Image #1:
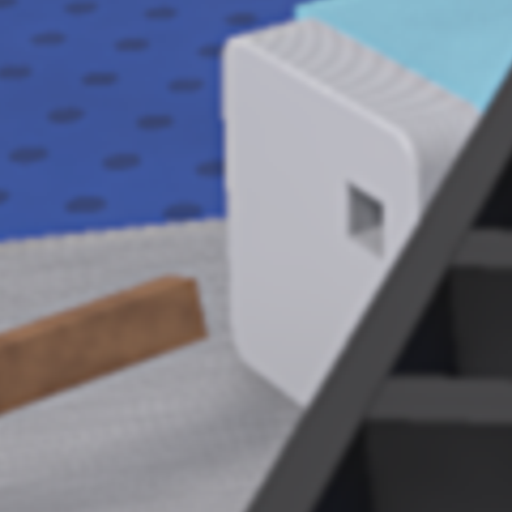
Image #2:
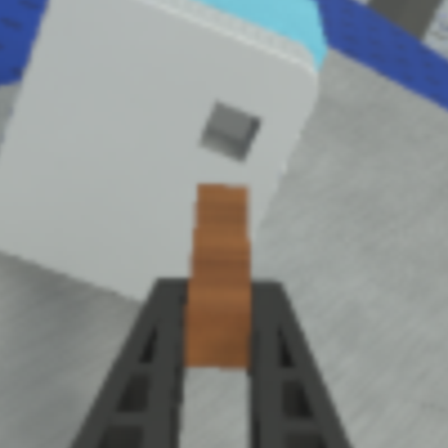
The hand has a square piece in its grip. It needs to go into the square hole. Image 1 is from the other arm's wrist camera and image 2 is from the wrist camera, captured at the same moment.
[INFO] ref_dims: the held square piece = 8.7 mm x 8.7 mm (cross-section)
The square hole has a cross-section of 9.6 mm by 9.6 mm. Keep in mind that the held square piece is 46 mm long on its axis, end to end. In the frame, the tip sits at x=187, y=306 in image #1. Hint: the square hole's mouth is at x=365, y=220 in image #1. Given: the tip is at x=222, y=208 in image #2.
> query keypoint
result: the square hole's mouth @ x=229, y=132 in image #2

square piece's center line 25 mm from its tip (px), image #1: x=15, y=368
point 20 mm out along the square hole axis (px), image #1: x=245, y=263
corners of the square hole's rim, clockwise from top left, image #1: x=346, y=180, x=383, y=203, x=383, y=261, x=347, y=237
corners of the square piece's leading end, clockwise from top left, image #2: x=197, y=183, x=249, y=185, x=246, y=232, x=196, y=230
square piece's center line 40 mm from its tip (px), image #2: x=218, y=319
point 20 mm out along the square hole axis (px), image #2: x=228, y=170
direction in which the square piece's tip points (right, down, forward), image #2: [0.01, -0.47, 0.88]
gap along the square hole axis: 29 mm
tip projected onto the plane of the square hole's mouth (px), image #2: x=224, y=148
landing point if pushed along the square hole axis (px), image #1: x=366, y=241

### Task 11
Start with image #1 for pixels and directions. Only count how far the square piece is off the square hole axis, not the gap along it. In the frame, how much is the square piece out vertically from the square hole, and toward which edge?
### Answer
3 mm, toward the bottom edge

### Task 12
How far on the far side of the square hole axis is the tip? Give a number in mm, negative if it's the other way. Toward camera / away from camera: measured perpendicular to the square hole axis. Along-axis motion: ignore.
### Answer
2

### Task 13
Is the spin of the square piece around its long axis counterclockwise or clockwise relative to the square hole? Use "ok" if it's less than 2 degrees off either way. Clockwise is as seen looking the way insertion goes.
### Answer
counterclockwise

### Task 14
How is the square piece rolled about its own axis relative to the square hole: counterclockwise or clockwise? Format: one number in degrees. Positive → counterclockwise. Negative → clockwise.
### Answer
20.0

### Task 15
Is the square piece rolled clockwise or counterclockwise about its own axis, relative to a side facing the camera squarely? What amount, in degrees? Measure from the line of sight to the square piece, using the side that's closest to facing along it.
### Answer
Unclear from this view: probably between 18.0 degrees clockwise and 14.0 degrees counterclockwise. A closer look or another angle would help.

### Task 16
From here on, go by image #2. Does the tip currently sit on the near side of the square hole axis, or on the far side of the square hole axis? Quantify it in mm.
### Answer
far side, 3 mm

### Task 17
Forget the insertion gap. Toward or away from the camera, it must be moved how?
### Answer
Toward the camera
